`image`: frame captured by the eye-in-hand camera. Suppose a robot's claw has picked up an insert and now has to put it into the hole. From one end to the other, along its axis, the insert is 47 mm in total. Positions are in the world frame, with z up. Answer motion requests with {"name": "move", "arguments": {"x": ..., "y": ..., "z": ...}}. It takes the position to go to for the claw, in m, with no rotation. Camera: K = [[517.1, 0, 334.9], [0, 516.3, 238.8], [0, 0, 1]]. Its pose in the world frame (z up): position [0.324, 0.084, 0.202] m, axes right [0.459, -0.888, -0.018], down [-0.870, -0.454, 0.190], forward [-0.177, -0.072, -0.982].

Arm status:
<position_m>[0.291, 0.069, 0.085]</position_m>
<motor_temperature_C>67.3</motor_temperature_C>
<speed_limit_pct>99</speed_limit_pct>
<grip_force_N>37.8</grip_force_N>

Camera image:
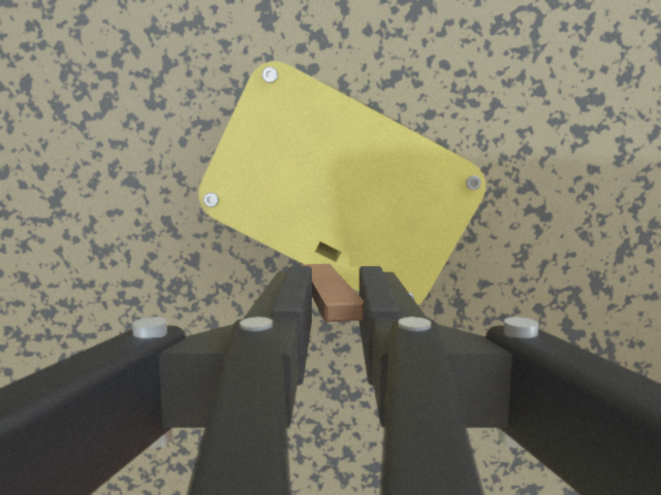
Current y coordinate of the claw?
0.069

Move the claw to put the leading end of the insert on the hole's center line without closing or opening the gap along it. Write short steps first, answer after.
Now at [0.291, 0.069, 0.085]
Move by [0.000, -0.003, 0.000]
x: 0.291 + 0.000 = 0.291
y: 0.069 - 0.003 = 0.066
z: 0.085 + 0.000 = 0.085
So: {"name": "move", "arguments": {"x": 0.291, "y": 0.066, "z": 0.085}}

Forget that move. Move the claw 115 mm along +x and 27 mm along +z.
{"name": "move", "arguments": {"x": 0.406, "y": 0.069, "z": 0.112}}

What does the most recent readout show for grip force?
37.8 N
